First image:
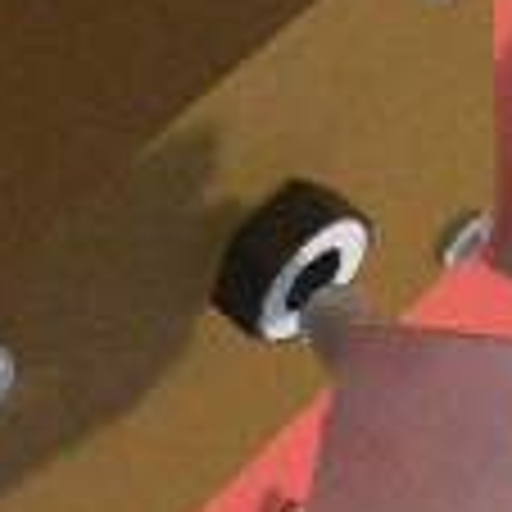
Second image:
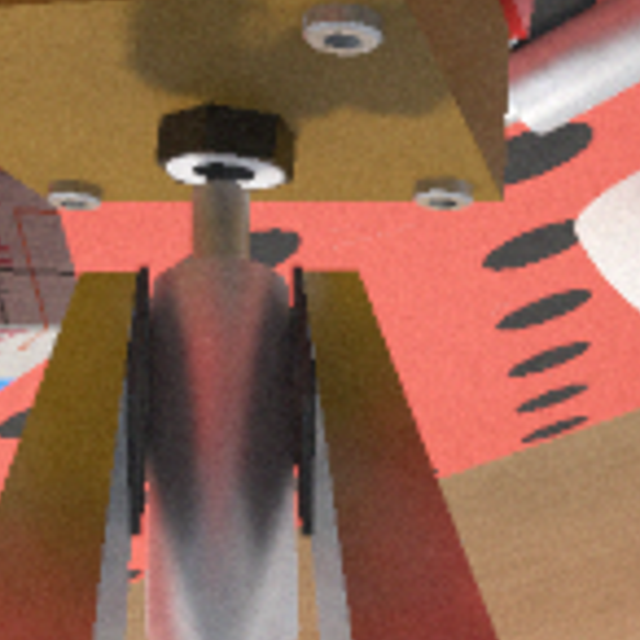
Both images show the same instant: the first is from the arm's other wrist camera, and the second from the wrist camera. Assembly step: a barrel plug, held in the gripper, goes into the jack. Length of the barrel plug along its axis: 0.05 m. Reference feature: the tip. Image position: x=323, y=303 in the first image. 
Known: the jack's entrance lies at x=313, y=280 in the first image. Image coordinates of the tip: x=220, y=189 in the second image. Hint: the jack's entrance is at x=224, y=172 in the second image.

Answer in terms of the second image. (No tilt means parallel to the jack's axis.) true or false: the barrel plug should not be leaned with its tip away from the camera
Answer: true

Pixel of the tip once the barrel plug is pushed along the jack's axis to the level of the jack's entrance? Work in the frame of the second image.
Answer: x=221, y=169

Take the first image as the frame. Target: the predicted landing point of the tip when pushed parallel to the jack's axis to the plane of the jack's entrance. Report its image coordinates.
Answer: x=306, y=287

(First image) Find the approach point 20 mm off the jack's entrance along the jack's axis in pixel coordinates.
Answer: x=508, y=447

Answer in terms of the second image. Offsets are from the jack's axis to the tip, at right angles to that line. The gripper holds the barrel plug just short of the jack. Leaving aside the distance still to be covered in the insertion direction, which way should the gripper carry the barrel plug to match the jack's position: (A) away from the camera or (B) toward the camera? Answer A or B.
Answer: A

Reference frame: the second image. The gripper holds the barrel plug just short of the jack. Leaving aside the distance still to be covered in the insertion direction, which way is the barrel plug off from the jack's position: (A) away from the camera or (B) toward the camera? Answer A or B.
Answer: B

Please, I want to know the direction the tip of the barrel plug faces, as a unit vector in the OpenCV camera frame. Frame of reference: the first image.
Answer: [-0.56, -0.67, 0.48]

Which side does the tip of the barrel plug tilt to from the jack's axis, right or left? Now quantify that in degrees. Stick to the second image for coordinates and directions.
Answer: left, 4 deg

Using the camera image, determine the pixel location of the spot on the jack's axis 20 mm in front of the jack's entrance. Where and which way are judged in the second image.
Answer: x=206, y=383

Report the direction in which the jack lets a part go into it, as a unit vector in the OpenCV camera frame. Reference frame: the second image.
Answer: [0.07, -0.98, 0.18]

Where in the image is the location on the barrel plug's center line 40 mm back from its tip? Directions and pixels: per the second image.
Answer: x=222, y=602

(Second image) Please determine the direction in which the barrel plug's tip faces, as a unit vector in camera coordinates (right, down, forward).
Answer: [-0.04, -0.88, 0.47]

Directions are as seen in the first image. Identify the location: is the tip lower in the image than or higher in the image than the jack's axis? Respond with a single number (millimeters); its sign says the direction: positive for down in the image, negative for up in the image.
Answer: 0.8
